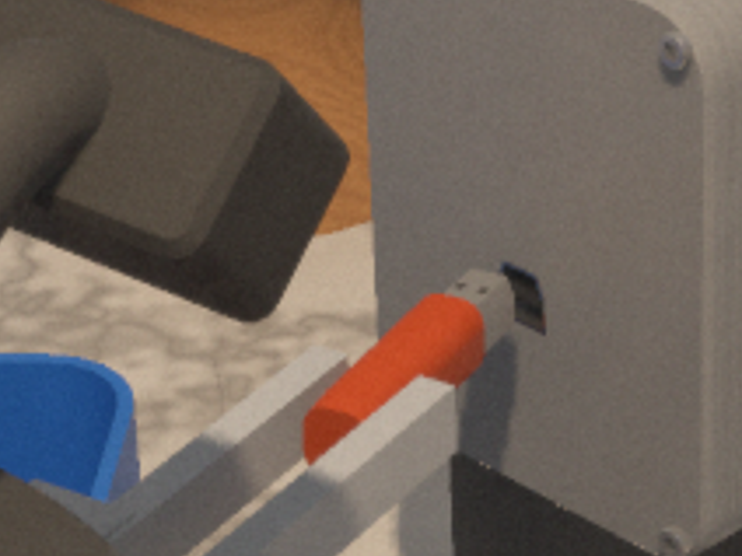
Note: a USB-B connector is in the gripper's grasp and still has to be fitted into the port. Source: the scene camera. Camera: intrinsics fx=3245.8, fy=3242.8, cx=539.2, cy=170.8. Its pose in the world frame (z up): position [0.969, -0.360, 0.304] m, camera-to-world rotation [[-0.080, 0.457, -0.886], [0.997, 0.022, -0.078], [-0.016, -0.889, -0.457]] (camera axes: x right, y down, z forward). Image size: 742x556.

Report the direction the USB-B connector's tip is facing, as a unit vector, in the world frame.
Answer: [-0.94, 0.33, -0.04]
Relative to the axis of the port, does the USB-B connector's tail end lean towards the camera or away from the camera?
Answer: towards
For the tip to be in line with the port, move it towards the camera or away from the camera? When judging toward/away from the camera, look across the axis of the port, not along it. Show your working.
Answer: Tip at (489, 294), port at (520, 295)
Gap along the axis ≈ 6.3 mm
Pushed straight in, it lands at (520, 278)
Its miss has a component of 8.0 px towards the camera
Scale that way ≈ 4.25 px/mm
Offset = 8.0 / 4.25 = 1.9 mm
Final answer: away
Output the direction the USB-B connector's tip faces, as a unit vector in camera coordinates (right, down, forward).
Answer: [0.41, -0.39, 0.83]
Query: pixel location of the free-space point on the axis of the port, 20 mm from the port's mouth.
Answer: (418, 347)
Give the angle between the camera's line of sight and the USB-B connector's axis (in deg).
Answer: 36
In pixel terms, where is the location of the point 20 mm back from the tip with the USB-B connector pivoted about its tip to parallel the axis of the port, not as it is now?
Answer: (384, 346)
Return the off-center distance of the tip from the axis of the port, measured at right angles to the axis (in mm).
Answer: 2.9
